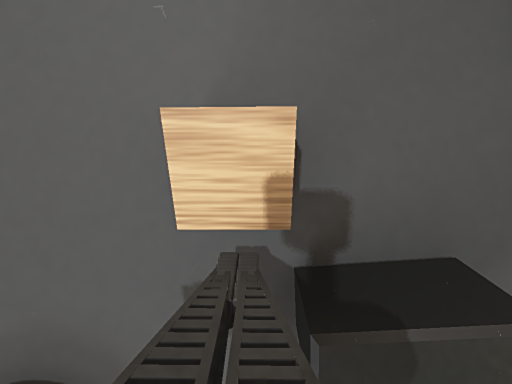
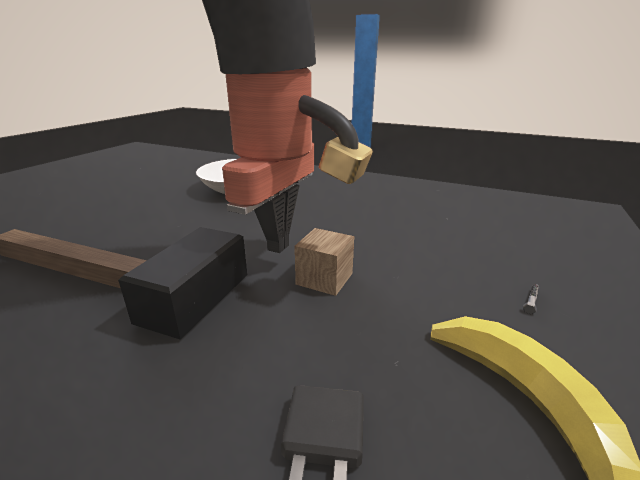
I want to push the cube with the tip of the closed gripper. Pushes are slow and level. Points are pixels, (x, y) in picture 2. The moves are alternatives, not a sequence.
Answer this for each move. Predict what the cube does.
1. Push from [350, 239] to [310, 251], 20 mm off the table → It slides, and turns counterclockwise by about 35° (seen from above).
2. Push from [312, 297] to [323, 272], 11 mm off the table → It slides along with almost no turn.
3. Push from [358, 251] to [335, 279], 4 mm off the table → It slides, and turns clockwise by about 20° (seen from above).
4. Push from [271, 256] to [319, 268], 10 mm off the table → It slides along with almost no turn.
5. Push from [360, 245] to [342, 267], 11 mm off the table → It slides, and turns clockwise by about 20° (seen from above).
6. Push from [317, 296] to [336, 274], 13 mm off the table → It slides, and turns counterclockwise by about 25° (seen from above).
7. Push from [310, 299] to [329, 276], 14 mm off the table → It slides, and turns counterclockwise by about 5° (seen from above).
